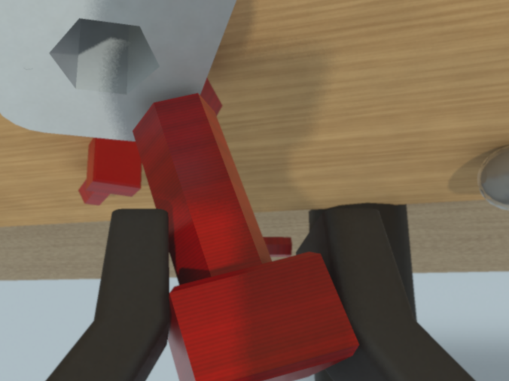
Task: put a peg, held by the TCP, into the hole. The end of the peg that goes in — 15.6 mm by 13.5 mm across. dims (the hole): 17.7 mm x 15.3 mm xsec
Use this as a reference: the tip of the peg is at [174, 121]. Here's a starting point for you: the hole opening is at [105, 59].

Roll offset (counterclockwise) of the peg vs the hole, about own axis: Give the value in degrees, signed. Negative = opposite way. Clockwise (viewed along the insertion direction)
+10
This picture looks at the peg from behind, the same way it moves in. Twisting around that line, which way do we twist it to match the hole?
Clockwise.
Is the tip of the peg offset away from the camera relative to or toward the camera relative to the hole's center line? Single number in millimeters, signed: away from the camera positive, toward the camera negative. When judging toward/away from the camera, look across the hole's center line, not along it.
+12.7
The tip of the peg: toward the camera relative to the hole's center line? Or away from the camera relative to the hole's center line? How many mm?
12.7 mm away
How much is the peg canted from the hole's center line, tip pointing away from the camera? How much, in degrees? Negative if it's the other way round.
-1
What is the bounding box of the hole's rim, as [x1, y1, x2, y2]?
[52, 19, 157, 93]
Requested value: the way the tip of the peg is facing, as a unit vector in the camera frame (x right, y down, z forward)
[-0.26, -0.89, 0.37]
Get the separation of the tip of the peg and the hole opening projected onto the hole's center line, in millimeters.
2.2
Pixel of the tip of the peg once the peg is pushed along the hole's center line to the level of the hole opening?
[173, 111]
